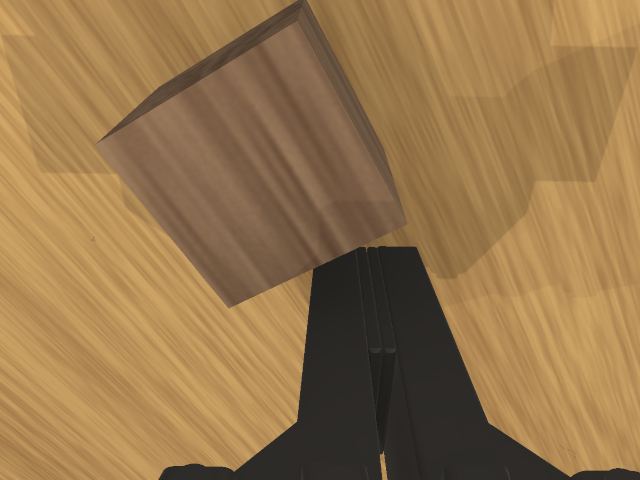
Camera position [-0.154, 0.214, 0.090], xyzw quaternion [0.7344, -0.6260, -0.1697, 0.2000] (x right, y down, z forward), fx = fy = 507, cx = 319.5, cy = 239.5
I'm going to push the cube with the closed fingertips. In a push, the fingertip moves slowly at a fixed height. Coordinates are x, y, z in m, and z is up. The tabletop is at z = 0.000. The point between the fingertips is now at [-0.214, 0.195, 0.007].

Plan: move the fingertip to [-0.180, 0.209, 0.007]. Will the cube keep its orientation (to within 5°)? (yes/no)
no

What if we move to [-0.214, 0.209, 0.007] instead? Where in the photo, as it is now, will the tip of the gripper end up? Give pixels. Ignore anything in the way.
[296, 286]
